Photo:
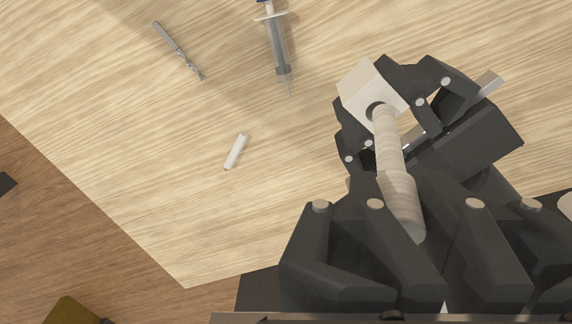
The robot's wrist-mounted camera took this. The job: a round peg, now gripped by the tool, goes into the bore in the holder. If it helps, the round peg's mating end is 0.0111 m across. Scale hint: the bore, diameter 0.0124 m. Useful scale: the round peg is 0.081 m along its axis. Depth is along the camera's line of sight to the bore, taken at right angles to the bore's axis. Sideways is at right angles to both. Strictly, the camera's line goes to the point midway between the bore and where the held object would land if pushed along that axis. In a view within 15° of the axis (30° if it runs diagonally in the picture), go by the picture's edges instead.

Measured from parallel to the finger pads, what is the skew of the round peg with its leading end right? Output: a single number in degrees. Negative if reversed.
9.1
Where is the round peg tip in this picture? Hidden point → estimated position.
(383, 112)
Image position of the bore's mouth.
(377, 112)
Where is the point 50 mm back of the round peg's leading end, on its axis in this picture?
(391, 173)
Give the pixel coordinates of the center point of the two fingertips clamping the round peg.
(392, 197)
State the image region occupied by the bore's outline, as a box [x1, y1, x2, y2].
[365, 101, 389, 122]
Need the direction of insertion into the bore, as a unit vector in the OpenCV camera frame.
[0.02, -0.58, 0.82]
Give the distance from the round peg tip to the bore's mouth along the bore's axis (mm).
3.5 mm
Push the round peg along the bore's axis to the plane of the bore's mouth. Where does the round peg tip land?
(381, 109)
